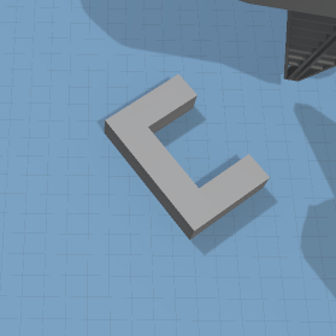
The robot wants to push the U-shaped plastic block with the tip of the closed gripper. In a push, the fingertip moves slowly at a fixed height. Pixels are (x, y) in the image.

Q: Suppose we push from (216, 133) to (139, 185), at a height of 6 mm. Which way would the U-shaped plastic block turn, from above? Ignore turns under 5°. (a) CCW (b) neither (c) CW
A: b
